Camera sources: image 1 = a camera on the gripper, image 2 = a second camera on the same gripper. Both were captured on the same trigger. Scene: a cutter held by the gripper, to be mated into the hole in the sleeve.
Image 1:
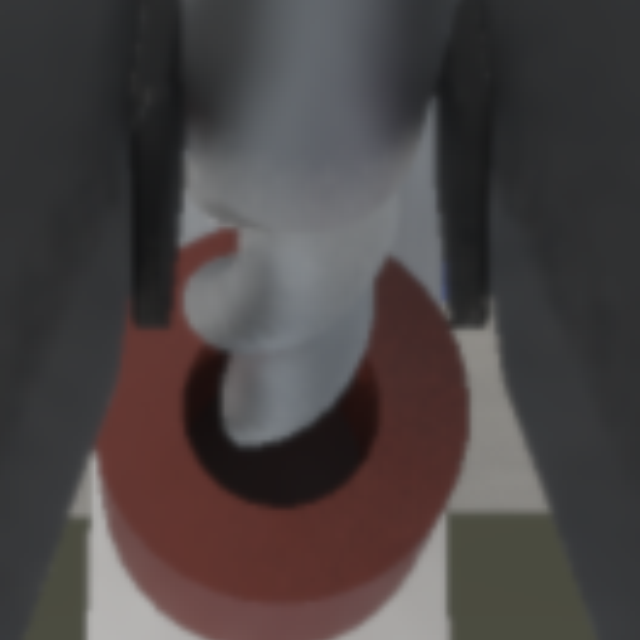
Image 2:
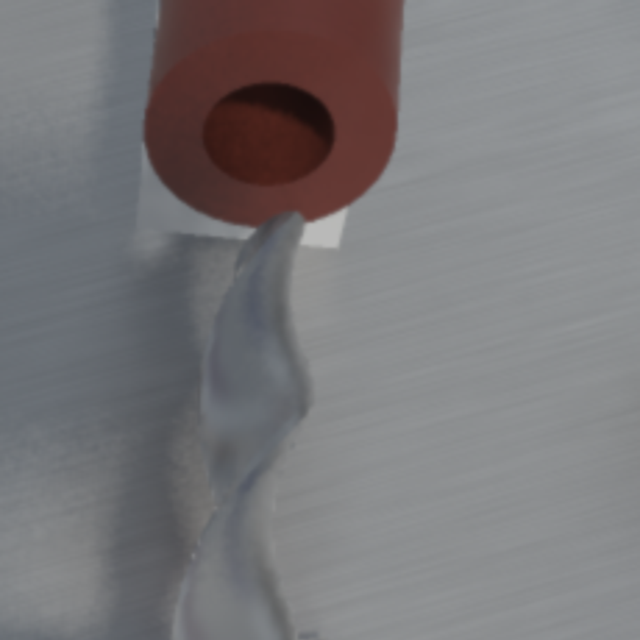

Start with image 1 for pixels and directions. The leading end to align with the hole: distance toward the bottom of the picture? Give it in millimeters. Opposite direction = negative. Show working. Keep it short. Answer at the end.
Leading end at [271, 360], hole at [281, 406]
Gap along the axis ≈ 14.3 mm
Pushed straight in, it lands at [264, 405]
Its miss has a component of 0.6 px toward the top of the picture
Scale that way ≈ 15.76 px/mm
Offset = 0.6 / 15.76 = 0.0 mm
Final answer: 0.0

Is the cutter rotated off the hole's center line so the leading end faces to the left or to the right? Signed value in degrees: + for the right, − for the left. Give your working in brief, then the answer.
Leading end at [271, 360]
50 mm back along its center line: [300, 134]
If it were straight, that would be at [303, 133]
The difference has a component of 3.4 px to the left
At about 22.49 px/mm, that's 3.4 / 22.49 = 0.2 mm
Its tail end leans asin(0.2 / 50) = 0° that way
Final answer: 0

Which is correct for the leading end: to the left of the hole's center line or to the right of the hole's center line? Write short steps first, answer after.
Leading end at [271, 360], hole at [281, 406]
Gap along the axis ≈ 14.3 mm
Pushed straight in, it lands at [264, 405]
Its miss has a component of 16.5 px to the left
Scale that way ≈ 15.54 px/mm
Offset = 16.5 / 15.54 = 1.1 mm
Final answer: Left

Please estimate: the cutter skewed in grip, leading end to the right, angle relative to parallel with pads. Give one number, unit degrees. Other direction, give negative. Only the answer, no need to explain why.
-2
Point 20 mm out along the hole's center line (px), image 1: [292, 341]
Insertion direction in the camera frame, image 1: [-0.04, 0.42, 0.91]
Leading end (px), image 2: [269, 248]
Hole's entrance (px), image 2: [268, 135]
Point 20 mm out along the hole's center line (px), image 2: [253, 293]
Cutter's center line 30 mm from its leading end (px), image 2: [245, 511]
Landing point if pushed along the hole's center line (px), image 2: [279, 137]

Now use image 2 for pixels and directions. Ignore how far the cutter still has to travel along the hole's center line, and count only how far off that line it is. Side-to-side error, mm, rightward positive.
1.1 mm

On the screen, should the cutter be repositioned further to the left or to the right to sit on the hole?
It should be repositioned further to the left.
